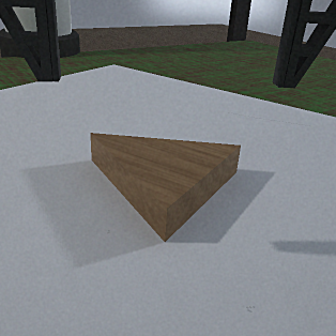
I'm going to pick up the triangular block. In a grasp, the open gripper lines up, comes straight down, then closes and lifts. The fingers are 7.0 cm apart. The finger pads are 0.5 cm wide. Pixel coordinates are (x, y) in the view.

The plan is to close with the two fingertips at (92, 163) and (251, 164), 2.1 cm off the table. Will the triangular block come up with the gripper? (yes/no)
no
